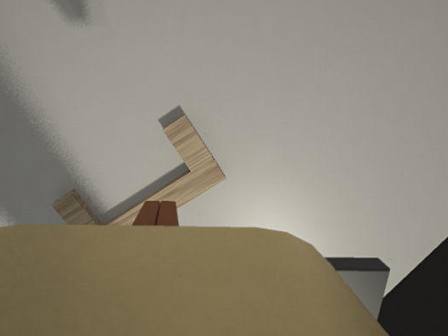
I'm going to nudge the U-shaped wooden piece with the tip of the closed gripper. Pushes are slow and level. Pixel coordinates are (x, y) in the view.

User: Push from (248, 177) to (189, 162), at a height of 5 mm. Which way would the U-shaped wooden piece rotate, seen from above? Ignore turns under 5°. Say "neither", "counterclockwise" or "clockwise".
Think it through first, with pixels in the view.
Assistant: In the view, it goes mostly left.
The center of mass is at (144, 198).
The push's line passes above the center of mass.
Pushing left, above the center of mass, turns it counterclockwise.
Answer: counterclockwise
